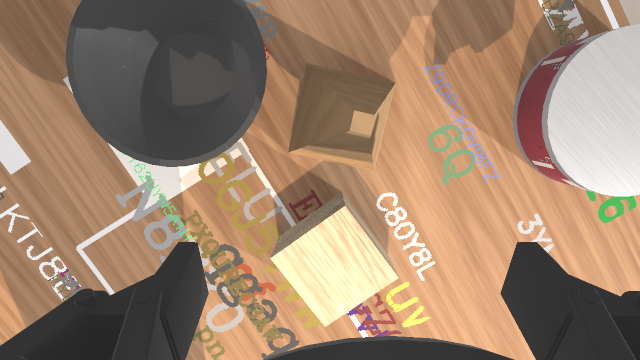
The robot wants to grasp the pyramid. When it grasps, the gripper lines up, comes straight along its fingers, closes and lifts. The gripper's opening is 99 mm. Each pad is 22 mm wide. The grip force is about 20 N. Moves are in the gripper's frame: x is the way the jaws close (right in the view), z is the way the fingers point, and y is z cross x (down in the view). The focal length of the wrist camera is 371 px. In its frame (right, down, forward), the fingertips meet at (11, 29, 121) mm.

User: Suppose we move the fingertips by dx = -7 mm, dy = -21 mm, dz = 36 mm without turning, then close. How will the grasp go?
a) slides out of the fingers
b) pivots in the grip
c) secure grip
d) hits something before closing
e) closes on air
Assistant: c

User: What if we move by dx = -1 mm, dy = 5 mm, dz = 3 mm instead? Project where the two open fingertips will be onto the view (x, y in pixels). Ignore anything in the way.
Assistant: (206, 275) and (499, 275)

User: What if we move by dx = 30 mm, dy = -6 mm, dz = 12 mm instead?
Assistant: (295, 232) and (583, 232)

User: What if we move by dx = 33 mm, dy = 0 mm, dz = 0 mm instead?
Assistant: (303, 268) and (609, 268)

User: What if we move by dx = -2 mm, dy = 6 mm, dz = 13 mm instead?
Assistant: (211, 254) and (483, 254)
